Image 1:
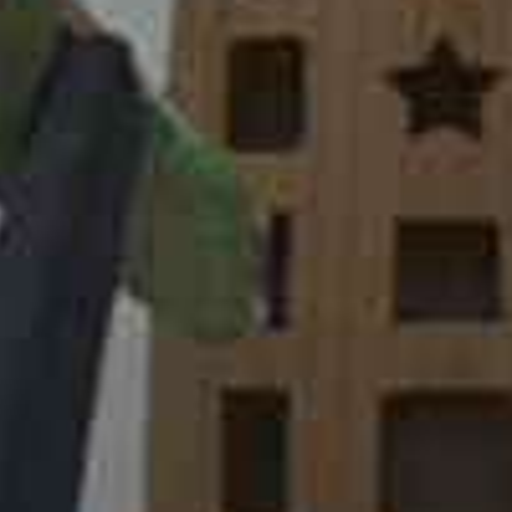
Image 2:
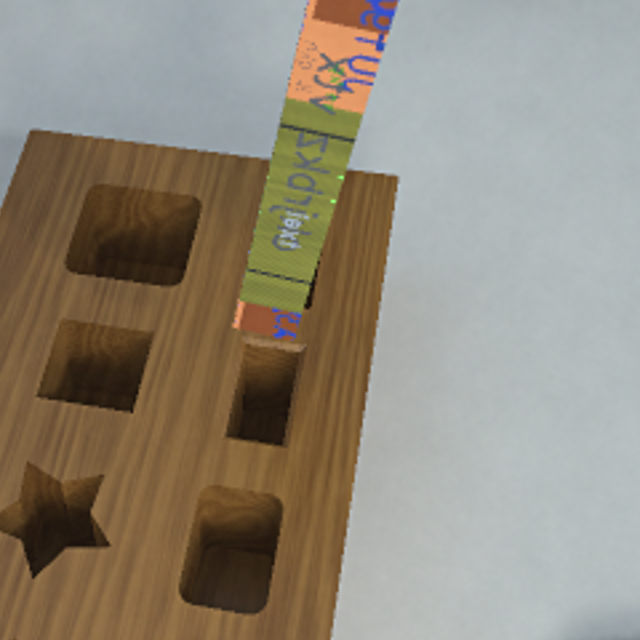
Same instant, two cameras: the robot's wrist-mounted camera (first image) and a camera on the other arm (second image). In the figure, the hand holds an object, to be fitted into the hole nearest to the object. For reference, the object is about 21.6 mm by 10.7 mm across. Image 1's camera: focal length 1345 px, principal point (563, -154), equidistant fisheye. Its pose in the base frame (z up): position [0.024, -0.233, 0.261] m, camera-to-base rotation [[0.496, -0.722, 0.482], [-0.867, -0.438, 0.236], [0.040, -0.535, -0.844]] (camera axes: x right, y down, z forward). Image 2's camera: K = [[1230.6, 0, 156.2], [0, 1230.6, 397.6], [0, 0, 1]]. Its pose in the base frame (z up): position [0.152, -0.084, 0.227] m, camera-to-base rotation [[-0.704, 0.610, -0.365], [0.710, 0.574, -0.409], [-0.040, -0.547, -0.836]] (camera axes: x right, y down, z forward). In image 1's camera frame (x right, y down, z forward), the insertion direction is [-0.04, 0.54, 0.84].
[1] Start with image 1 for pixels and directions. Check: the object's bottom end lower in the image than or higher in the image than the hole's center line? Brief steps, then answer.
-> Tip at (233, 275), hole at (258, 271)
Gap along the axis ≈ 23.6 mm
Pushed straight in, it lands at (258, 308)
Its miss has a component of 37.4 px toward the bottom of the picture
Scale that way ≈ 5.49 px/mm
Offset = 37.4 / 5.49 = 6.8 mm
Answer: lower
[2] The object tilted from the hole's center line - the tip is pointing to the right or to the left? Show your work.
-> Tip at (233, 275)
50 mm back along its center line: (114, 174)
If it were straight, that would be at (160, 175)
The difference has a component of 46.7 px to the left
At about 7.66 px/mm, that's 46.7 / 7.66 = 6.1 mm
Its top leans asin(6.1 / 50) = 7° that way, so its tip points to the right
Answer: right
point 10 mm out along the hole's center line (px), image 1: (248, 256)
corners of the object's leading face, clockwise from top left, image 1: (204, 211), (268, 210), (264, 341), (199, 341)
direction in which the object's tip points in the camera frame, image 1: [0.08, 0.53, 0.84]
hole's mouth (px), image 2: (263, 390)
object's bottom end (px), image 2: (273, 286)
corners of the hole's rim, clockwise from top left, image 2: (245, 340), (300, 349), (283, 443), (225, 433)
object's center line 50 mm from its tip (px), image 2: (328, 78)
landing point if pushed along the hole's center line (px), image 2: (268, 361)
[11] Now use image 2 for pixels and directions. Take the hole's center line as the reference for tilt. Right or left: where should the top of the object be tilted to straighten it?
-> left
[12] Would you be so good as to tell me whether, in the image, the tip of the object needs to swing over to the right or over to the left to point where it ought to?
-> It needs to swing 7° over to the right.
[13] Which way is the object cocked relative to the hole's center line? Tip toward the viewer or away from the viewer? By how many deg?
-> away, 1 degree
